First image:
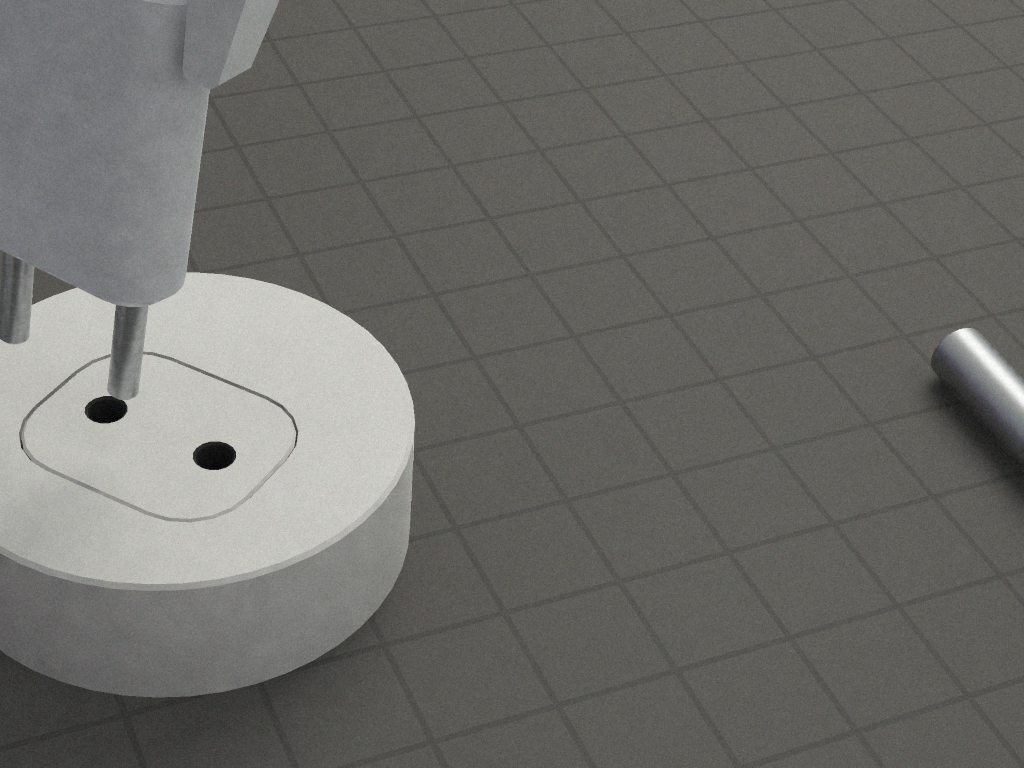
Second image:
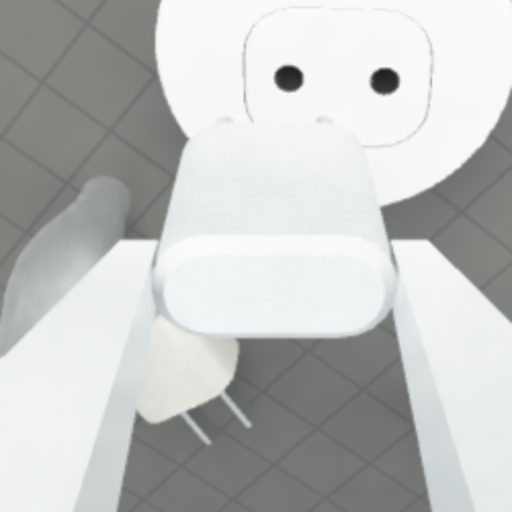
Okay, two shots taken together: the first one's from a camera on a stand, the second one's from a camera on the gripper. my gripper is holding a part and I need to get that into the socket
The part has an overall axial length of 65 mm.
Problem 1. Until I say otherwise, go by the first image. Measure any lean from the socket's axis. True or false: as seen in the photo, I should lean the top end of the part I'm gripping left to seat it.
True
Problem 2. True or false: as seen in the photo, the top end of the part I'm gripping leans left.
False
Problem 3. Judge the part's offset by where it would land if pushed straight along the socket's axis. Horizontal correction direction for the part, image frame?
right
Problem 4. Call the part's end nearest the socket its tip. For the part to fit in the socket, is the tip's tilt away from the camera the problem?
No
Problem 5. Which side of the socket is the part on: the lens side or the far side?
the far side
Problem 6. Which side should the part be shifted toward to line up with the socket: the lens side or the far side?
the lens side
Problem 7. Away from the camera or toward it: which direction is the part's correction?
Toward the camera.
